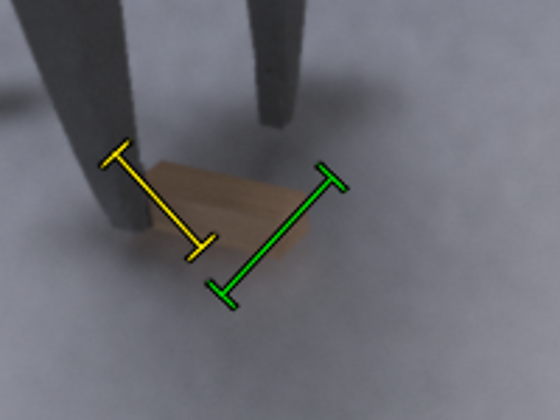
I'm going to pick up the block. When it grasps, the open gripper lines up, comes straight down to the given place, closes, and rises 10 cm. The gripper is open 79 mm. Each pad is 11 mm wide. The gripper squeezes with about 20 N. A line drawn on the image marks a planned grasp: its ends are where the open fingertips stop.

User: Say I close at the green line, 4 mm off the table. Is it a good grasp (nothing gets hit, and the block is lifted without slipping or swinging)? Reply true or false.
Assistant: true
